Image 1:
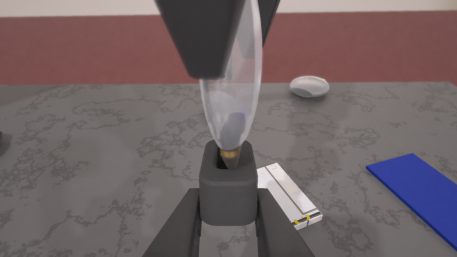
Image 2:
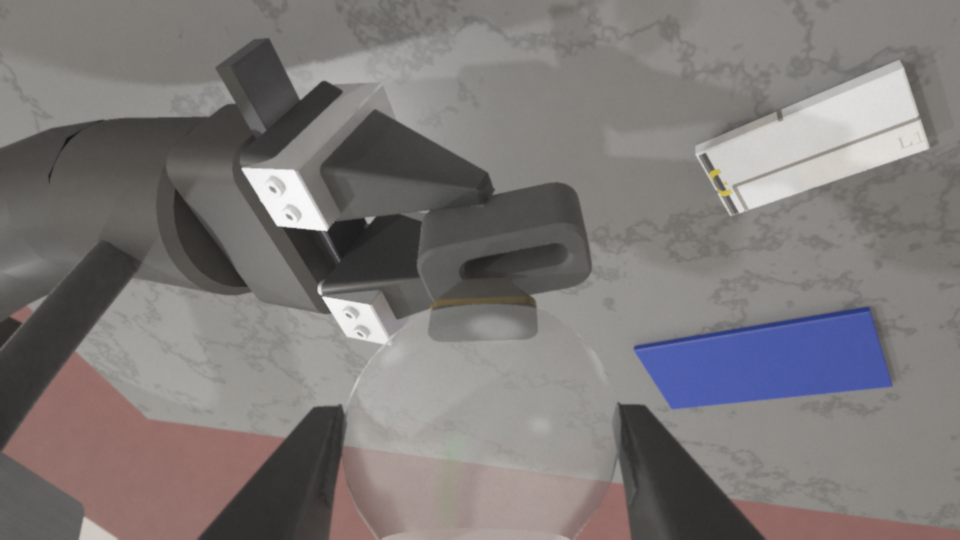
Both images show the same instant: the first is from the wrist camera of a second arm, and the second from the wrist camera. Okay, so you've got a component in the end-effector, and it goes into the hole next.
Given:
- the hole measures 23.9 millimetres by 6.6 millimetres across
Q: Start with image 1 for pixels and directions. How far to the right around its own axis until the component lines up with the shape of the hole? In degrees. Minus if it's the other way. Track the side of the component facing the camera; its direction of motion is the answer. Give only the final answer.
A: 9
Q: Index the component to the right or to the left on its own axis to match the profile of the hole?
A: Right
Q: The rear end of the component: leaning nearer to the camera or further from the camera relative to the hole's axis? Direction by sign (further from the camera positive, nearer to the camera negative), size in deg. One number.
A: -2
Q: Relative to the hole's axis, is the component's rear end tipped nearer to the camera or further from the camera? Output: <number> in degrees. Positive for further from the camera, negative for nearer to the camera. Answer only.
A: -2
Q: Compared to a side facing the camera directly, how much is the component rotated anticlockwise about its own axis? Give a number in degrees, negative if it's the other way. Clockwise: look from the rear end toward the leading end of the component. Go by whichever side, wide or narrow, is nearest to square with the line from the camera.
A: -8
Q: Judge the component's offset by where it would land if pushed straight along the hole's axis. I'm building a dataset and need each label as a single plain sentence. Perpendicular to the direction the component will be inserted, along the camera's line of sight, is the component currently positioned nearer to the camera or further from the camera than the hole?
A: It is positioned nearer to the camera.
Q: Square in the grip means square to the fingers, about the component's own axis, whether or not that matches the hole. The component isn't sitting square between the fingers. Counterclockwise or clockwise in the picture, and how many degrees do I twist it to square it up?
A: Clockwise, 5°
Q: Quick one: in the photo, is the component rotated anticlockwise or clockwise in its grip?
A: It's rotated anticlockwise in its grip.
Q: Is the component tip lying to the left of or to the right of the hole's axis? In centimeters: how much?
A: 0.32 cm right
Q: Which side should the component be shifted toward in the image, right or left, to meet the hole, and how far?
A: Left, 3.2 mm
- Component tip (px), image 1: [233, 161]
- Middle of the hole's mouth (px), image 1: [225, 153]
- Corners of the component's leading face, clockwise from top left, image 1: [232, 153], [239, 154], [235, 169], [226, 169]
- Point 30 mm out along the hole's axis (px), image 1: [224, 74]
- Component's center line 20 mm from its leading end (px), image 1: [233, 107]
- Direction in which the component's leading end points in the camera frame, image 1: [0.01, 0.93, 0.36]
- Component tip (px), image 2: [484, 283]
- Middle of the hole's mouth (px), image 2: [515, 264]
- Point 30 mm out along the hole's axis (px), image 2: [523, 374]
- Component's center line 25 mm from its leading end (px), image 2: [481, 372]
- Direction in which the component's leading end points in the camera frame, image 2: [0.03, -0.68, 0.73]
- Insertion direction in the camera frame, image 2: [-0.01, -0.68, 0.74]
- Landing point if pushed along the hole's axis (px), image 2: [484, 281]
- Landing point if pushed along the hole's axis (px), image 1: [233, 163]
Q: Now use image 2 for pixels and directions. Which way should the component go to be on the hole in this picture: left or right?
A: right
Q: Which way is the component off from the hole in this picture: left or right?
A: left
